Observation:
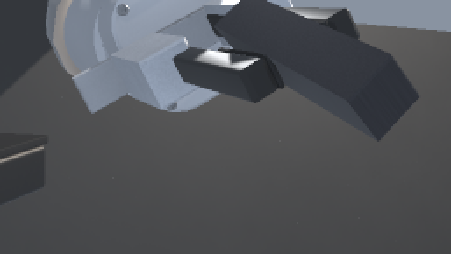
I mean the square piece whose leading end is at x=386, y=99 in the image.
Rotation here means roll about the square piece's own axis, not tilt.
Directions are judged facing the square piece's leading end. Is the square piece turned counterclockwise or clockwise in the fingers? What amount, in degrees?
17° counterclockwise
